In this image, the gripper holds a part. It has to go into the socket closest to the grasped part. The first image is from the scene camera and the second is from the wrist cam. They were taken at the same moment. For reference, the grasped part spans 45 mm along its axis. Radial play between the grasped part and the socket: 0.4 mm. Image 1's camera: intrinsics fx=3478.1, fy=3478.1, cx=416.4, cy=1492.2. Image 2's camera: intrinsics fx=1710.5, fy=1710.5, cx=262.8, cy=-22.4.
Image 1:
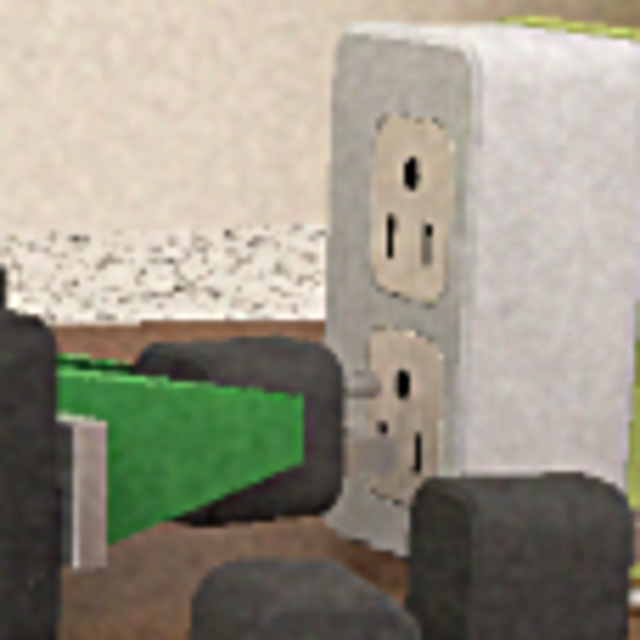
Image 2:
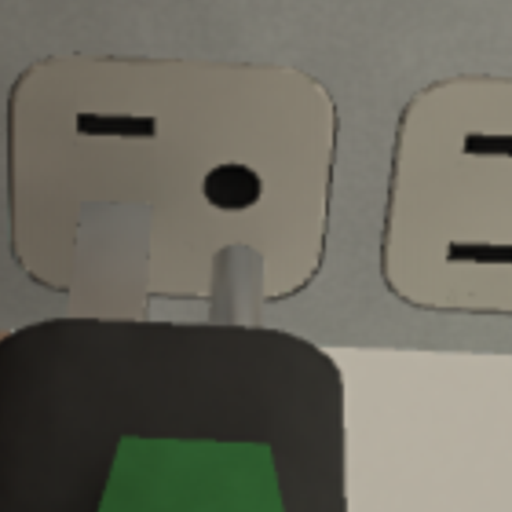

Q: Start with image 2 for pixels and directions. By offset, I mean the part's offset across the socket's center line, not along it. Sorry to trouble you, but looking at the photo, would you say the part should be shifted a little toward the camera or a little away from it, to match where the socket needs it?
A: toward
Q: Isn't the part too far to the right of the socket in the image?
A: Yes
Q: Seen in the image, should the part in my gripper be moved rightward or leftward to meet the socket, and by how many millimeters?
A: Leftward, 1 mm
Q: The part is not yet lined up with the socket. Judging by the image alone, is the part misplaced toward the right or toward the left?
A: Toward the right
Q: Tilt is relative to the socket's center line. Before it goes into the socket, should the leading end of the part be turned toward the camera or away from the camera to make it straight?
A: away
